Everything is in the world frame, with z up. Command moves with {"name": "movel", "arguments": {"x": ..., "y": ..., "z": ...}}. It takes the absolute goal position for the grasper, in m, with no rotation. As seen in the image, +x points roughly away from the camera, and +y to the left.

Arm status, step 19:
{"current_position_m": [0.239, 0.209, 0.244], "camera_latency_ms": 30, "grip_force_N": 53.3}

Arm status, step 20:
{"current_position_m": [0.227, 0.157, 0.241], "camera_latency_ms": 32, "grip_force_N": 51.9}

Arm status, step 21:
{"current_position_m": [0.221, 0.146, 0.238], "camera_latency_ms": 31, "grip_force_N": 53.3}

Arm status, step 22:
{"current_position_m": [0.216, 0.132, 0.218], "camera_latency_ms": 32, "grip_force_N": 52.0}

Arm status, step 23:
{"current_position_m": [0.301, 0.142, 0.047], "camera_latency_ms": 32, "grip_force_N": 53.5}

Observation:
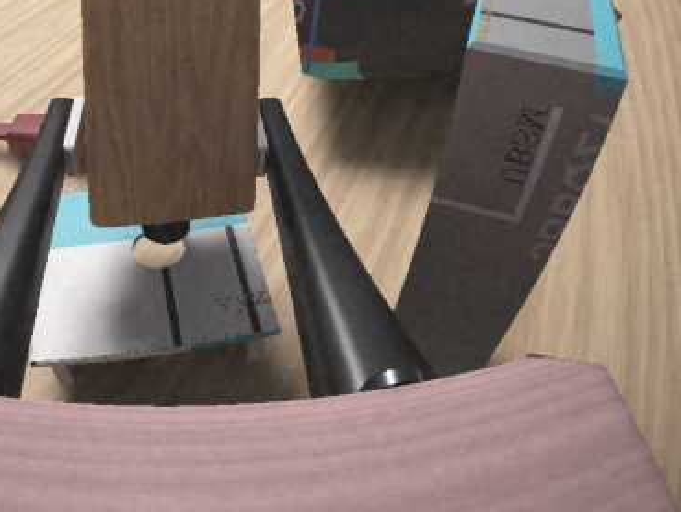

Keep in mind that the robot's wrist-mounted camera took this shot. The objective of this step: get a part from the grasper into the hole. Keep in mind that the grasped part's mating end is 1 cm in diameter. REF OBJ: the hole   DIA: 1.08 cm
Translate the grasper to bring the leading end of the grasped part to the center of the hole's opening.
{"name": "movel", "arguments": {"x": 0.299, "y": 0.144, "z": 0.043}}
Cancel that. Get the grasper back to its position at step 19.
{"name": "movel", "arguments": {"x": 0.239, "y": 0.209, "z": 0.244}}
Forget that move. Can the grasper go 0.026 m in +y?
{"name": "movel", "arguments": {"x": 0.301, "y": 0.168, "z": 0.047}}
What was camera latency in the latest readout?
32 ms
